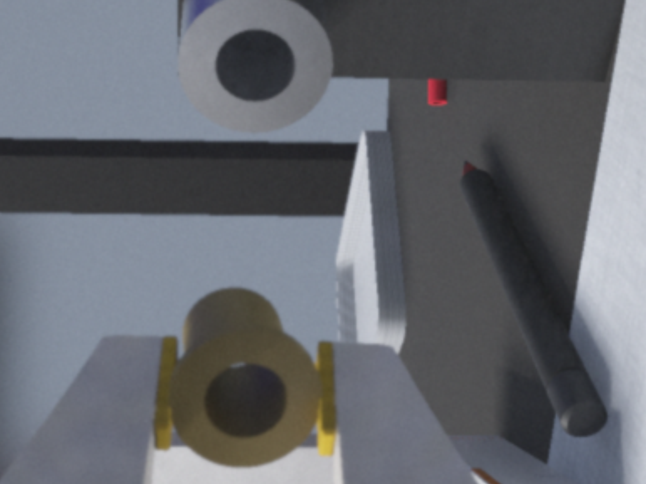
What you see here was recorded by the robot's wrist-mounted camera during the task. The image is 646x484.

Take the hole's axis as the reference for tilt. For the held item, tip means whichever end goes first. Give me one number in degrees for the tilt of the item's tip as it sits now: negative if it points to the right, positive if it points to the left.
+5.5°
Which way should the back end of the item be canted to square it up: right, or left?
It should be canted left.
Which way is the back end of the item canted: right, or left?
It's canted right.
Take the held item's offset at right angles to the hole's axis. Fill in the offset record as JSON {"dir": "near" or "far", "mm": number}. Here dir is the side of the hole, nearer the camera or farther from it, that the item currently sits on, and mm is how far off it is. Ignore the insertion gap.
{"dir": "far", "mm": 3.2}
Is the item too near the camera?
No
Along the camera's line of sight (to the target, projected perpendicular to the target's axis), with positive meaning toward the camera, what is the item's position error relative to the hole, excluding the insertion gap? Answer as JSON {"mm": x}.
{"mm": -3.2}
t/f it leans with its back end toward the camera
true
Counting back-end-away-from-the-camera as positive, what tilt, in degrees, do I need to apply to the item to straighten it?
17.0 degrees
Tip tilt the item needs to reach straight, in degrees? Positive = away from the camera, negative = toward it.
-17.0°
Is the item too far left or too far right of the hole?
left
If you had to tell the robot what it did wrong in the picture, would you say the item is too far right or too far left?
I'd say it's too far left.
